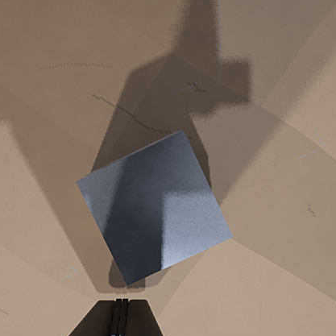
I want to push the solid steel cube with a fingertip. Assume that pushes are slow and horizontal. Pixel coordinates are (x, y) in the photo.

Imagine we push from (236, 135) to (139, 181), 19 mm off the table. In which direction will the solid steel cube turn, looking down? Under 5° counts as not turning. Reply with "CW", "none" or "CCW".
CCW
